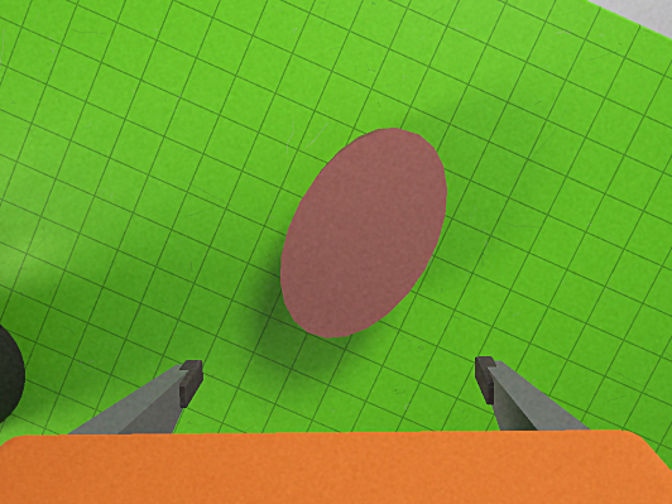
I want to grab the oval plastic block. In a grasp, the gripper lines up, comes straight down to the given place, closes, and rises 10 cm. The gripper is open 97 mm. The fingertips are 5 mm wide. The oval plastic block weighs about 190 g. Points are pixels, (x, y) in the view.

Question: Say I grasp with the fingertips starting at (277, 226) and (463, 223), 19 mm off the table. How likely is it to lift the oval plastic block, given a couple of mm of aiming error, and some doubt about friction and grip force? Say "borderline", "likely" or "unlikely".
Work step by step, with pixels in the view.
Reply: Way in: clear.
The fingers overlap it by 14 mm from their tips.
Width at the pads: 77 mm
Once gripped, the pads press on it about 15° from head-on.
Weight: about 190 g
Center of mass: (362, 227), 3 mm horizontally from the middle of where it's gripped
The pads can hold that.
Answer: likely
